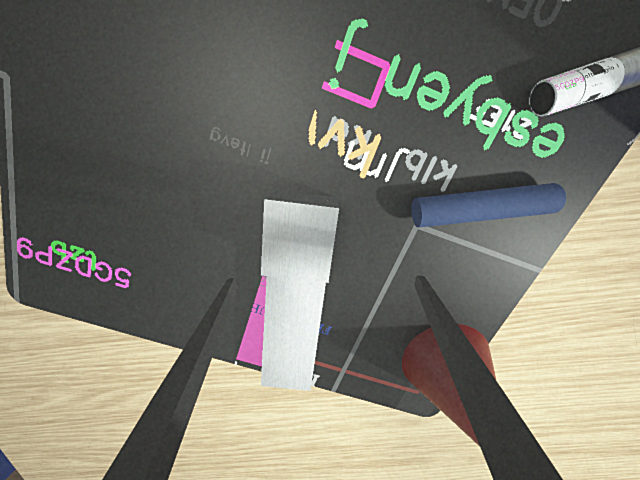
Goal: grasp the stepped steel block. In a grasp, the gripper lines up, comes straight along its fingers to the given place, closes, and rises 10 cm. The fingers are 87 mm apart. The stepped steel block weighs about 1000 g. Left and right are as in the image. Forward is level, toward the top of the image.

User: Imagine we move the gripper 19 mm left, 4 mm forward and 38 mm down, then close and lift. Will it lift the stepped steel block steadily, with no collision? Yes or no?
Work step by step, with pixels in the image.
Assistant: Open fingertips: (225, 247) and (364, 245)
Their height above the table: 18 mm
Way in: clear.
The fingers overlap it by 19 mm from their tips.
Width at the pads: 40 mm
Once gripped, the pads press on it about 5° from head-on.
Weight: about 1000 g
Center of mass: (295, 287)
That's more twist than the pads can resist.
Answer: No
